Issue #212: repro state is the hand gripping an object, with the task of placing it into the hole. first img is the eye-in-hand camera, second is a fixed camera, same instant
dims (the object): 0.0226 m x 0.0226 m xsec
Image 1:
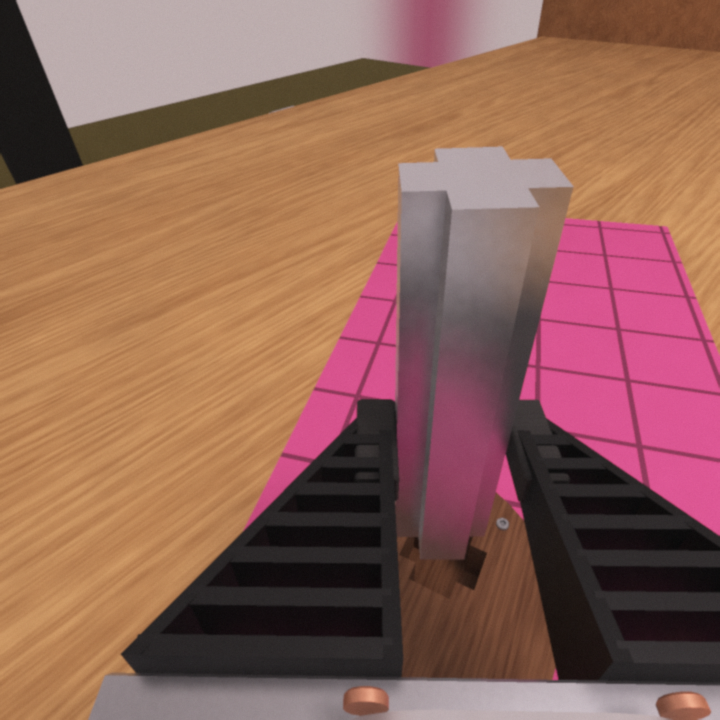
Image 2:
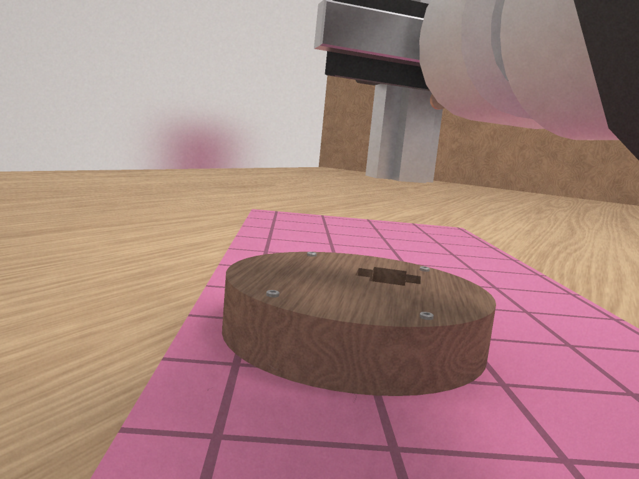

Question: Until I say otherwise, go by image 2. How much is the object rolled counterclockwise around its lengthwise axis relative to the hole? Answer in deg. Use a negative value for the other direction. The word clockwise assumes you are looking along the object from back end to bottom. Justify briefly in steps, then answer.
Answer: Across its bottom, its midline runs from (370, 176) to (426, 181)
Matched to the hole, that would run from (368, 175) to (429, 182)
So it's rolled about 27° counterclockwise
=> +27
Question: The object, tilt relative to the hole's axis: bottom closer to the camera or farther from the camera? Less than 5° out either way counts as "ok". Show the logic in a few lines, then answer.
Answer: If it were straight, the object would be seen about 86° from end-on
It's seen about 86° from end-on
Its back end leans 86 - 86 = 0°
=> ok
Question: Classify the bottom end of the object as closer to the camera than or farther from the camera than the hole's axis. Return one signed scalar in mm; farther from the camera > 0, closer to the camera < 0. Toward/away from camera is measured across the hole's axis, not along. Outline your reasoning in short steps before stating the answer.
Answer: Image 2: bottom at (399, 178), hole at (388, 275)
Image 1: bottom at (437, 517), hole at (443, 553)
Let g be the gap along the axis, d the offset away from image 2's camera, and s the offset to the right in image 2
s ≈ -0.5 mm
In image 2 it looks 36.0 mm out along the axis: 0.97 g + 0.23 d = 36.0
In image 1 it looks 8.4 mm out along the axis: 0.47 g + 0.87 d - 0.17 s = 8.4
Solving: g = 40.0 mm, d = -12.0 mm
=> -12.0
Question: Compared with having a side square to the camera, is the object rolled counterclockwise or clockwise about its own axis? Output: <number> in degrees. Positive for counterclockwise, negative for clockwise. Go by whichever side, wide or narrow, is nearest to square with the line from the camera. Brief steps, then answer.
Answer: Across its bottom, its midline runs from (370, 176) to (426, 181)
Square to the camera, that would run from (368, 175) to (429, 182)
So it's rolled about 25° counterclockwise
=> +25
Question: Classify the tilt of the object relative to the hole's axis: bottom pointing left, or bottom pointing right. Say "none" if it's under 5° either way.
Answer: none
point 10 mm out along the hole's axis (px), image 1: (445, 538)
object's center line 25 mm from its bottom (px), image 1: (444, 458)
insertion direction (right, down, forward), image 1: [0.04, 0.75, 0.66]
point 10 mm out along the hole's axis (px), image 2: (391, 251)
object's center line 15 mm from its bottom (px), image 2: (403, 138)
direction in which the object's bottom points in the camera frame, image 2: [-0.09, 0.98, 0.18]
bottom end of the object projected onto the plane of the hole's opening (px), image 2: (386, 282)
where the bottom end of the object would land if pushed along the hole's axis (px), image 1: (429, 585)
